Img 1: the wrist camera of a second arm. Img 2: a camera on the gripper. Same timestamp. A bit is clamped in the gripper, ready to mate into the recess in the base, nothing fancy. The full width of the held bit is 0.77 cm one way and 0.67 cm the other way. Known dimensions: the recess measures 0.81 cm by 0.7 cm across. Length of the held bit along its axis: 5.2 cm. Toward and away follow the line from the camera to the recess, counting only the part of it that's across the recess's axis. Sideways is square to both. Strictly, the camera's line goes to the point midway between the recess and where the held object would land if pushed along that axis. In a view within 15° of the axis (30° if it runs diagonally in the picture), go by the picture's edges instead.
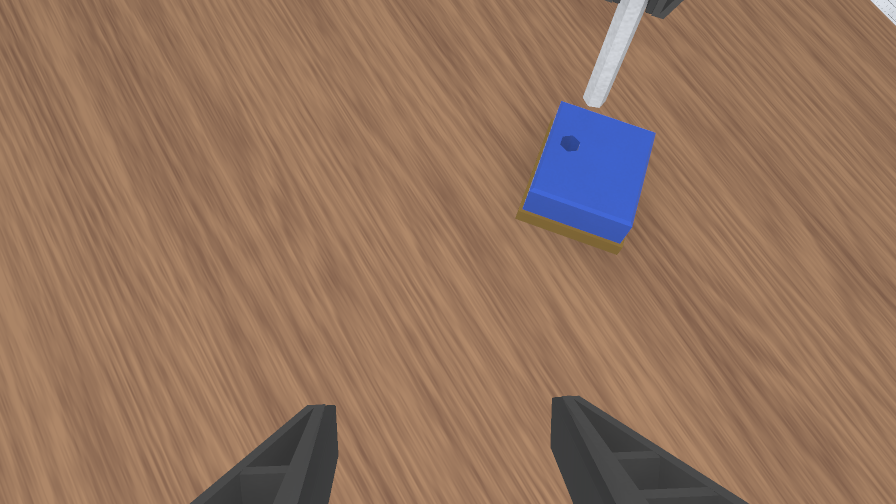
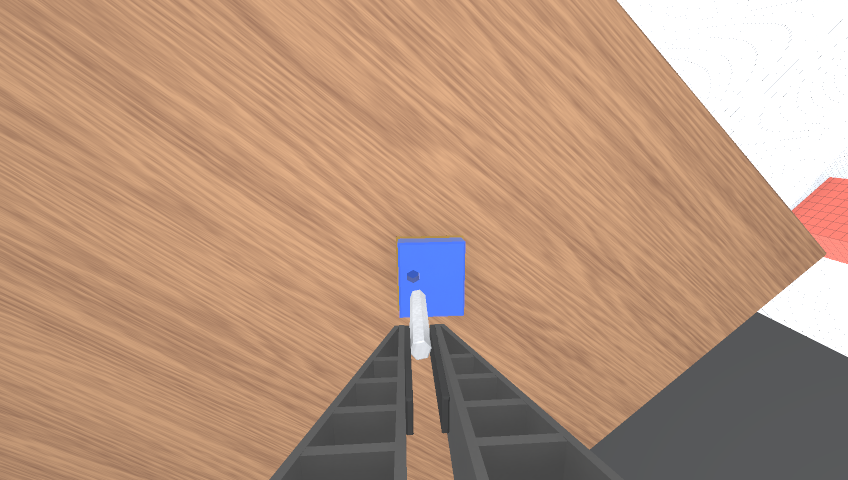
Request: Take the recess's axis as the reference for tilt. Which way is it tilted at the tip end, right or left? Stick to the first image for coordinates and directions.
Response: right

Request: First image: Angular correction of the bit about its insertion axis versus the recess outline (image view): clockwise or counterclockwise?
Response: counterclockwise

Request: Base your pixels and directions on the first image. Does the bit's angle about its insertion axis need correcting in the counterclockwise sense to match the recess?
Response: Yes.

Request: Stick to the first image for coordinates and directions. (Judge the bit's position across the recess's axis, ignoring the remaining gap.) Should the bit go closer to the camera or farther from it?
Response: Farther

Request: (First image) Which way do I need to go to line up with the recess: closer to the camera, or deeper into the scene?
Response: Deeper into the scene.

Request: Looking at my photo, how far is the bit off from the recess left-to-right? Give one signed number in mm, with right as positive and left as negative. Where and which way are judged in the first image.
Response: +1 mm

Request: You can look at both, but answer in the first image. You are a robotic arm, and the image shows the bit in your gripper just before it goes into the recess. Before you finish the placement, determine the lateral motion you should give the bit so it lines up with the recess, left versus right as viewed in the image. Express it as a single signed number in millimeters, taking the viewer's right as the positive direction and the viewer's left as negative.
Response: -1 mm
